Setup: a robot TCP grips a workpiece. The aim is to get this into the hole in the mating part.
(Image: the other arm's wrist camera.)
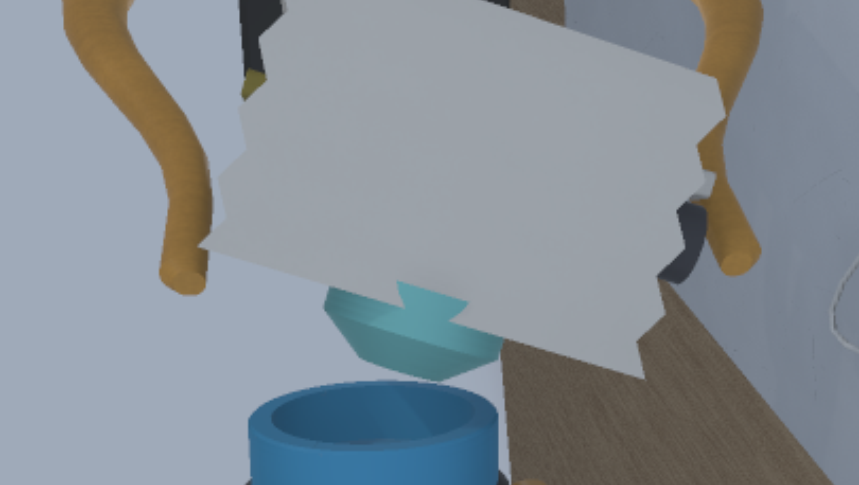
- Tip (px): (399, 369)
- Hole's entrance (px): (373, 412)
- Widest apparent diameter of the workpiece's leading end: 85 px
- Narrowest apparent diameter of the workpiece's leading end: 6 px
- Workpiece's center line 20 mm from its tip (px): (443, 225)
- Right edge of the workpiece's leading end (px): (440, 381)
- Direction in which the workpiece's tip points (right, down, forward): [-0.29, 0.96, 0.03]
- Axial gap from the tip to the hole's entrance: 6 mm
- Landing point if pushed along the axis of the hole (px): (401, 415)
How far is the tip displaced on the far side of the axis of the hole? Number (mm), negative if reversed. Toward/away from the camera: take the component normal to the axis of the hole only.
-2
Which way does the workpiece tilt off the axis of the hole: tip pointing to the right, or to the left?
Left
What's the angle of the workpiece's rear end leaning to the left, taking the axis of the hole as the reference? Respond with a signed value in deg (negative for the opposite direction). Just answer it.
-18
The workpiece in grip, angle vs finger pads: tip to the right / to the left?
Left
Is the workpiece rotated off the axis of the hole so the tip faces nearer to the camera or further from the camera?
Nearer
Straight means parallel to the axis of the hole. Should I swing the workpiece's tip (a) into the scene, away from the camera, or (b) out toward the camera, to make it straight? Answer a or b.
a
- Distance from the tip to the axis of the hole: 4 mm
